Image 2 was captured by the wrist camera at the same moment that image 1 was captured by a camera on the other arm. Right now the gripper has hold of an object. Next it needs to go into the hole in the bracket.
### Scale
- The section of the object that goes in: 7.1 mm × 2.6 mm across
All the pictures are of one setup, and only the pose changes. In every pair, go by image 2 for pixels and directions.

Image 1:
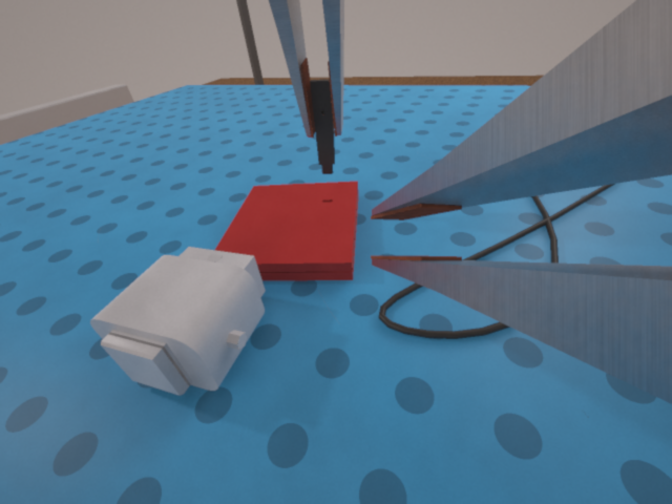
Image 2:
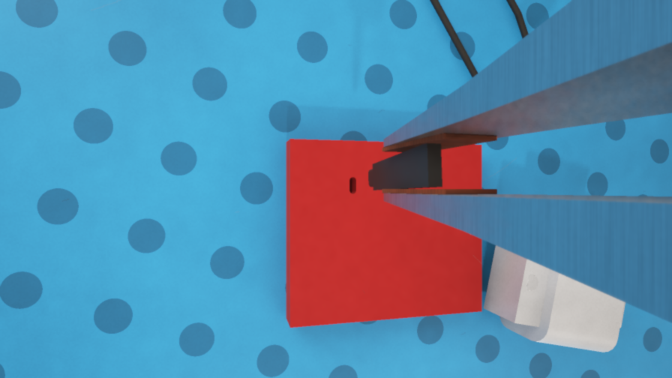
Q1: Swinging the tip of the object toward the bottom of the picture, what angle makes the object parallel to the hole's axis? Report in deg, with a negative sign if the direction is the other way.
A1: -2
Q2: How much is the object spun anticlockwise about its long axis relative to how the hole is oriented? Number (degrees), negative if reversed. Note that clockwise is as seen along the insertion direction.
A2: 1
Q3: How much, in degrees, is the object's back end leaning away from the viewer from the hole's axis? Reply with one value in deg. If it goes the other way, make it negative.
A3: -1
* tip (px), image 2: (371,178)
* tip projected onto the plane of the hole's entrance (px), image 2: (355,179)

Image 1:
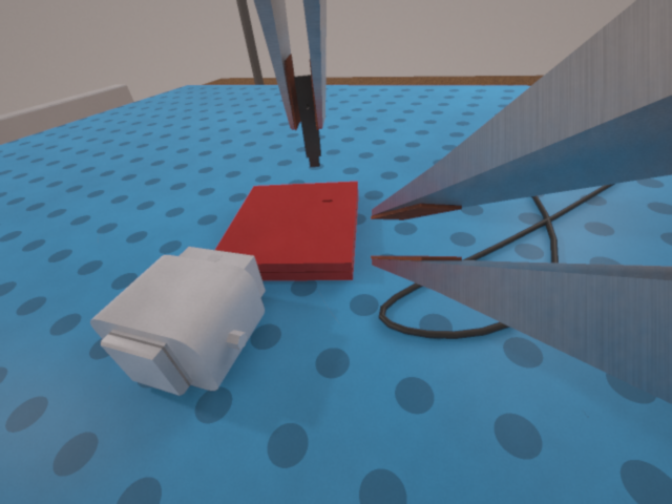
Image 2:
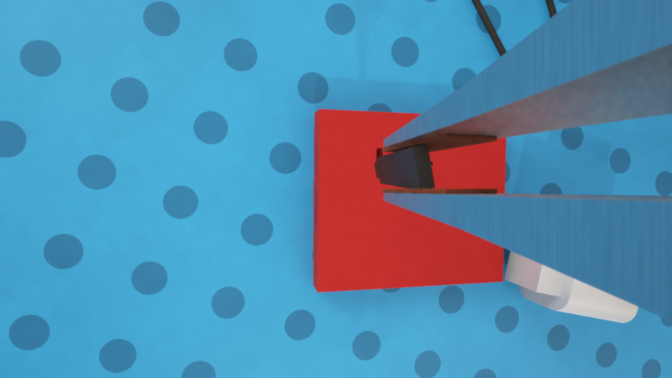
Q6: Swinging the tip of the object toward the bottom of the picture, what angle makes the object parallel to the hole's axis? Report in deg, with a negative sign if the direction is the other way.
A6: -1
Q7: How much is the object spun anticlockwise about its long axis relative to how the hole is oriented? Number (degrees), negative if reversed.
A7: 11
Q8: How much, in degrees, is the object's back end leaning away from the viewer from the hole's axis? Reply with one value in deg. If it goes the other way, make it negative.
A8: -6
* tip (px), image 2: (378,170)
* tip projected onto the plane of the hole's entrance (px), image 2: (362,170)

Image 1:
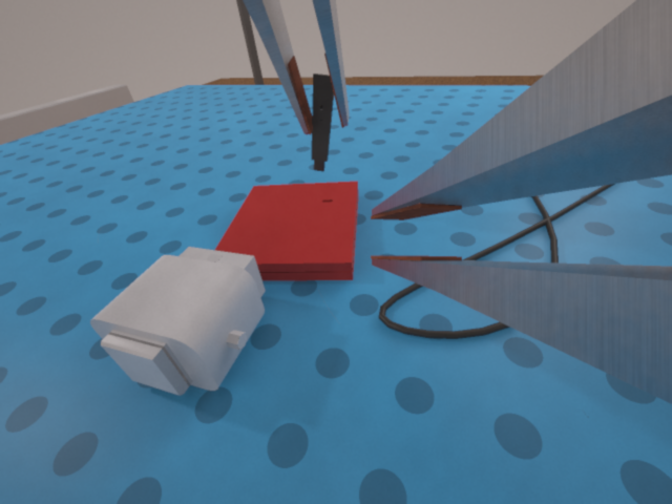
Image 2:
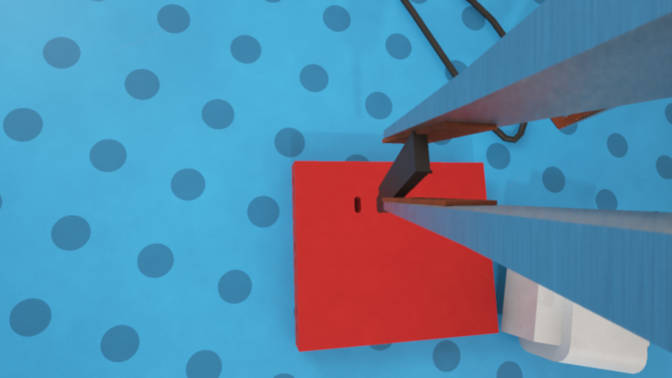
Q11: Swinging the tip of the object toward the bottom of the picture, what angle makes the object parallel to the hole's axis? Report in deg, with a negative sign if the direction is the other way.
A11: -11
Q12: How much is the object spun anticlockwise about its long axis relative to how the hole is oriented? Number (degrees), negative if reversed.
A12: -3
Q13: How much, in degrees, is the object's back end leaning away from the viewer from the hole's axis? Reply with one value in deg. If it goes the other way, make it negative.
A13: -2
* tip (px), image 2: (379,204)
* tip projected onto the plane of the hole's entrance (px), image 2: (362,210)

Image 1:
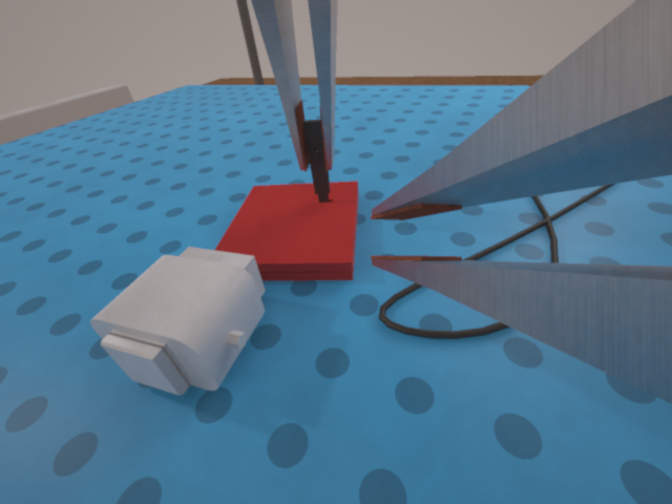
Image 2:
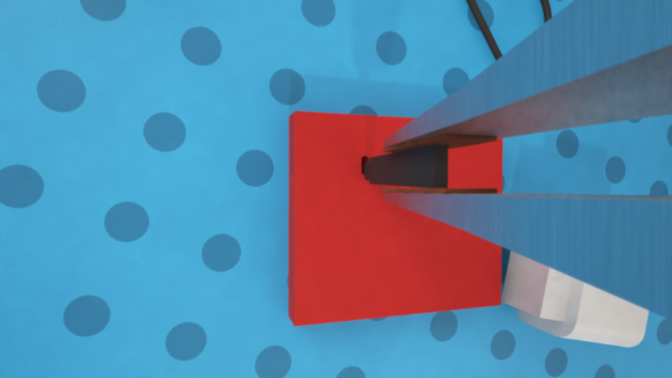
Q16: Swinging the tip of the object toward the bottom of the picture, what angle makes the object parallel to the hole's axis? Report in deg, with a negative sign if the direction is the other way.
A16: 0
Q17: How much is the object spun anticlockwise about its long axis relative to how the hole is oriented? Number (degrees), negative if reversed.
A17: 0
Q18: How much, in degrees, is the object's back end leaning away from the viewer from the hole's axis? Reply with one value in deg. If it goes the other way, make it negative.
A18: 0
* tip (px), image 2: (367,171)
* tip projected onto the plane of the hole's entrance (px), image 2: (366,171)

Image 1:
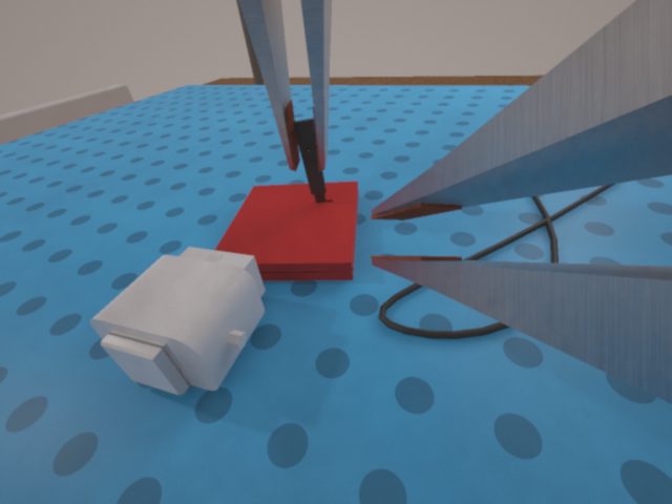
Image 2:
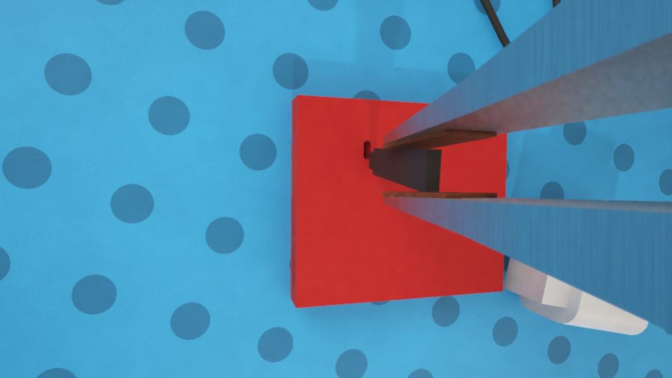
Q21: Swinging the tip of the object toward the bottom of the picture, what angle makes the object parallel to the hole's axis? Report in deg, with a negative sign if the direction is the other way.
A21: 4
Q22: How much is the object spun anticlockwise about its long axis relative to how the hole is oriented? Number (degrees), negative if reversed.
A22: 0
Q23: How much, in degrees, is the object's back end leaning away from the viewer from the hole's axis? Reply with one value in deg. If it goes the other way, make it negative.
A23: -4
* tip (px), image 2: (372,160)
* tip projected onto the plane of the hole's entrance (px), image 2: (371,160)

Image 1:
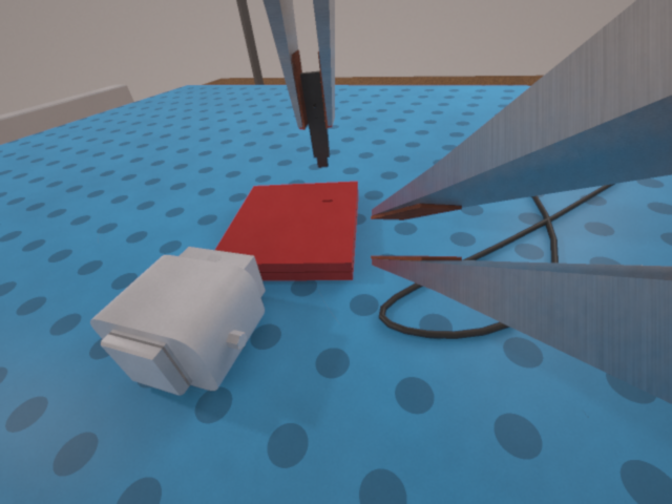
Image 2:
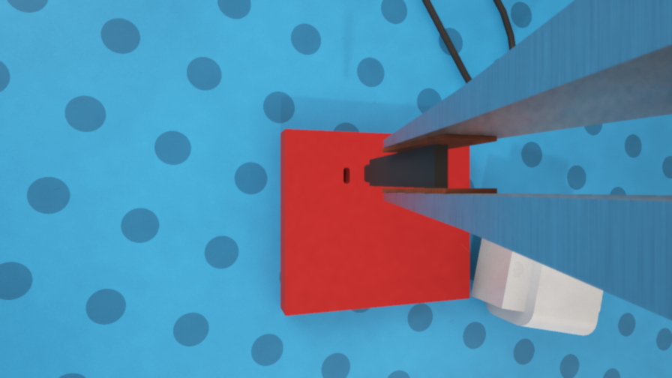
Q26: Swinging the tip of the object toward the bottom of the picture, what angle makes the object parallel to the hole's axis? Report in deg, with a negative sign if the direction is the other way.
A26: 0
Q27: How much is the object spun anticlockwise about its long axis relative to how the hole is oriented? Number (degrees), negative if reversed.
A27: 0
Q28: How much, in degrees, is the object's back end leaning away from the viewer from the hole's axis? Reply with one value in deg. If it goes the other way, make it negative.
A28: 0
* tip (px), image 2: (367,173)
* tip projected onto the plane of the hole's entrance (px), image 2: (346,175)
